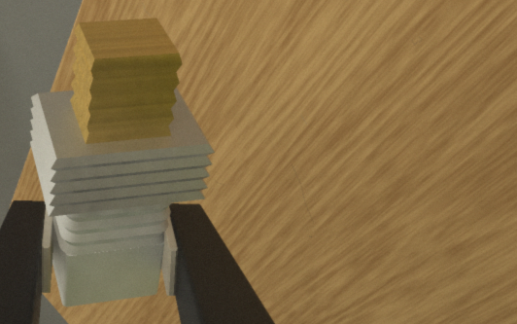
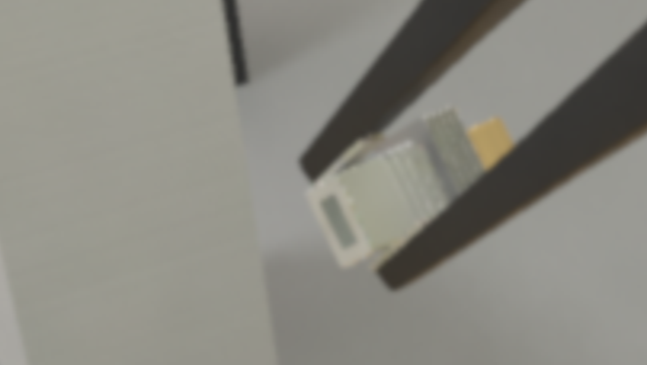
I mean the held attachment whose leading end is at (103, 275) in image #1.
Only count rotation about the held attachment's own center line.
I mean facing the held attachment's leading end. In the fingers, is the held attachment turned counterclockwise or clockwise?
clockwise

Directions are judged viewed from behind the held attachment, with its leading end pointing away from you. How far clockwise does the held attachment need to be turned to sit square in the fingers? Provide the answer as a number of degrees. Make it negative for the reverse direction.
13

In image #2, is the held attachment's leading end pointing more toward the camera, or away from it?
toward

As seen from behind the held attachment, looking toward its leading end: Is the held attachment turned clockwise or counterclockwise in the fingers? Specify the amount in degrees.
counterclockwise, 13 degrees

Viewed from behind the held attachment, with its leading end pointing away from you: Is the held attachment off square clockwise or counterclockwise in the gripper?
counterclockwise
